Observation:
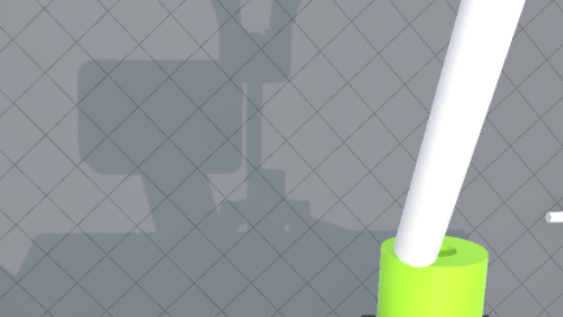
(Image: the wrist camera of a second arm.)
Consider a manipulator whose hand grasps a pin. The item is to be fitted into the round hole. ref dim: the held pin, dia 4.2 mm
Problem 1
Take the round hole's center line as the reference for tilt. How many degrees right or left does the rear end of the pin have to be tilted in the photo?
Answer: 9° left.
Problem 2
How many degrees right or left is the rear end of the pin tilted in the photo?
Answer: 9° right.
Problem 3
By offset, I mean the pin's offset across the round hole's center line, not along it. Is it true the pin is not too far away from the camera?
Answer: Yes
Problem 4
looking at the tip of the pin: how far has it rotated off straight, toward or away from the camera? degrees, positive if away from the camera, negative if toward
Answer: +31°
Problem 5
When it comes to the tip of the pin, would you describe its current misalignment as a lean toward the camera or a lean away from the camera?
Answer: Away
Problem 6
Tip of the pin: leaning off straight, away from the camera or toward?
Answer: Away
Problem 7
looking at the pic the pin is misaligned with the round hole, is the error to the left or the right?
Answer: to the left
